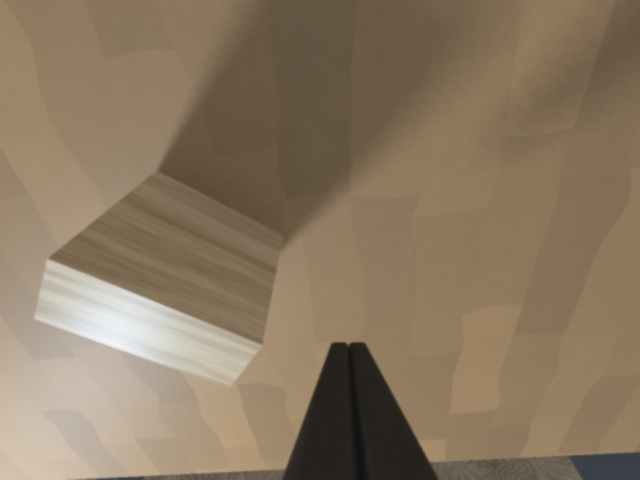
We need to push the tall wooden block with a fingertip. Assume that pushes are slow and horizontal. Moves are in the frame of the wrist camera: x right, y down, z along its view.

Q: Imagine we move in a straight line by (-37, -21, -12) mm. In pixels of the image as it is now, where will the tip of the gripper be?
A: (241, 302)

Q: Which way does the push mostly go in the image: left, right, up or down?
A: left

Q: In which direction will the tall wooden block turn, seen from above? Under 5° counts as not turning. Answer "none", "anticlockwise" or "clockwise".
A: anticlockwise
